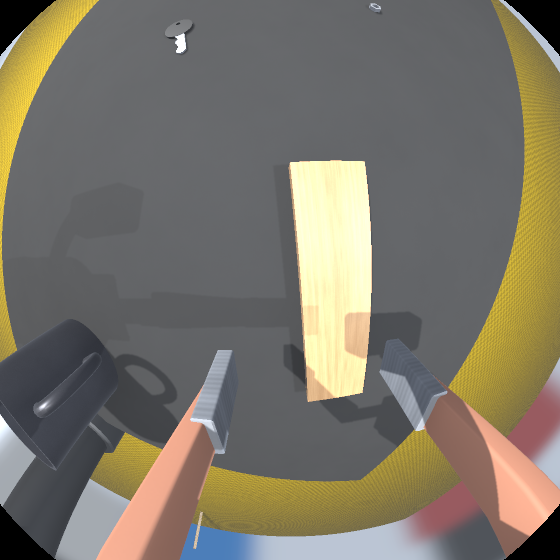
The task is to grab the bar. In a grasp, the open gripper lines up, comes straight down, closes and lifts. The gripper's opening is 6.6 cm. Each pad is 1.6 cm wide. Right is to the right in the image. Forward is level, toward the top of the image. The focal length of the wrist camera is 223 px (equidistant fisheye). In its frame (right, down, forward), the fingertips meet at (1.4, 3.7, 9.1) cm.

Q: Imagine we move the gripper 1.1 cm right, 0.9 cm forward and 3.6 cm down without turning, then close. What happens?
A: The fingers miss it, and close on air.
